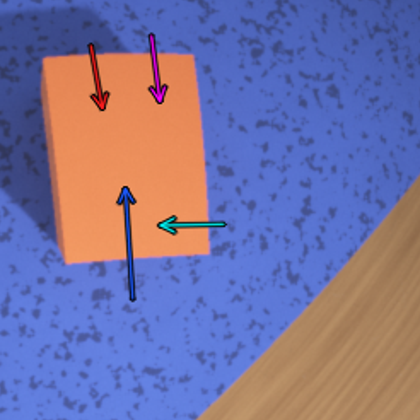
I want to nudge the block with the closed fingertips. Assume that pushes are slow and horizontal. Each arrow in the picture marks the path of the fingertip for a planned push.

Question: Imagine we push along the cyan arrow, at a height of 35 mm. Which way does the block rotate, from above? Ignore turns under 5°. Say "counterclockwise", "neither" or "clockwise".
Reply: clockwise

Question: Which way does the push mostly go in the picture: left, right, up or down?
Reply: left

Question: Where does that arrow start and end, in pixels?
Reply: From (223, 224) to (160, 225)
